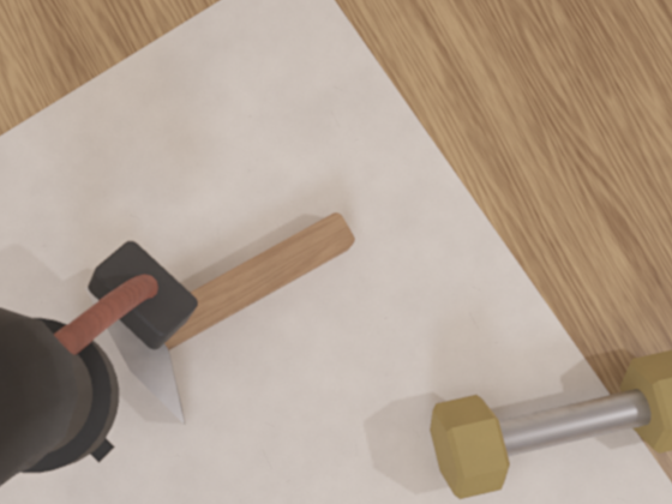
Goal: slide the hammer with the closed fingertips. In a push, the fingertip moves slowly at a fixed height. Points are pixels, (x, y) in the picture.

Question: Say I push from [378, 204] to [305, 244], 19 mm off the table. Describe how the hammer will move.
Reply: It slides along with almost no turn.
